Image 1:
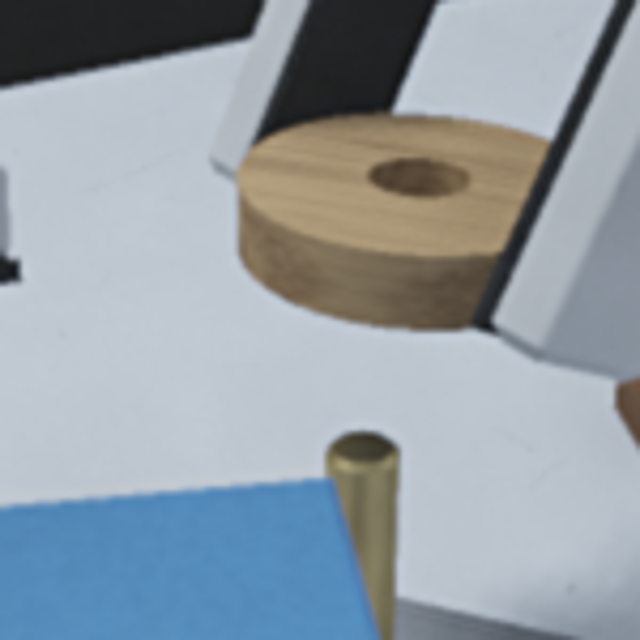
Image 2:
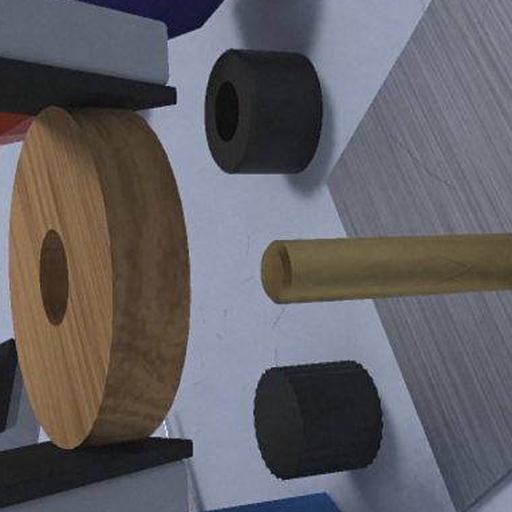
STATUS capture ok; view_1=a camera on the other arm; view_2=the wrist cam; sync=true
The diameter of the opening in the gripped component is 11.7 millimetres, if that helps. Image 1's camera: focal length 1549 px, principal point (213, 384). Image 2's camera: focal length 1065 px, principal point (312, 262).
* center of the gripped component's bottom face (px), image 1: (414, 249)
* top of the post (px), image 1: (363, 446)
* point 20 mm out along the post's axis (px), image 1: (365, 299)
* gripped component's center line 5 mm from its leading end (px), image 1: (417, 209)
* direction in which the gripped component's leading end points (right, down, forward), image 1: [0.00, 0.86, 0.50]
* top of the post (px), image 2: (271, 272)
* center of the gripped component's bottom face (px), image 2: (124, 274)
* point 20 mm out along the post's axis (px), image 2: (134, 279)
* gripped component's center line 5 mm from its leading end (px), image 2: (85, 276)
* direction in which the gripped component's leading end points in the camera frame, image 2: [0.86, -0.04, 0.51]
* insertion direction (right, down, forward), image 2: [0.88, -0.04, 0.47]
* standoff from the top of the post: 23.8 mm
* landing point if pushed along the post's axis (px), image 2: (295, 266)
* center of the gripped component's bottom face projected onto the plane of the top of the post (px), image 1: (408, 424)

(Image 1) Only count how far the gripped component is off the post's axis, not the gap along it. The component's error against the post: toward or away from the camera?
Away

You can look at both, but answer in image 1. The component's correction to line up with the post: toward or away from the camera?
Toward

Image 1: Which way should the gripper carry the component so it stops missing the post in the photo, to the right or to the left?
It should carry it to the left.

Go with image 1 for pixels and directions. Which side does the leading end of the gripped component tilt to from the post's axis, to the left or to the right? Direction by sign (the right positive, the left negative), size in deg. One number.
-2

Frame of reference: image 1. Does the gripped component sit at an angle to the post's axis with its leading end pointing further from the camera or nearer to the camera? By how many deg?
nearer, 1°

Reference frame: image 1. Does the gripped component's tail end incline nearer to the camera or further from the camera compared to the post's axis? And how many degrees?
further, 1°
